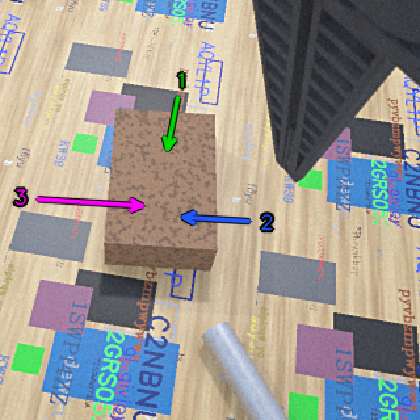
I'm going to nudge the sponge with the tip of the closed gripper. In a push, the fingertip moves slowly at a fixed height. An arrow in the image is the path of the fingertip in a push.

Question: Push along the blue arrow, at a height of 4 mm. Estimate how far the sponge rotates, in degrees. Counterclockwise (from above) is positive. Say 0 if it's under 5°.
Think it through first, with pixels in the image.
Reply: The push goes from [248, 221] to [183, 217].
In the image, it goes mostly left.
The center of mass is at [161, 186]. Projected to the push's height, it's at [160, 195].
The push's line passes below the center of mass.
Pushing left, below the center of mass, turns it clockwise.
Answer: -15
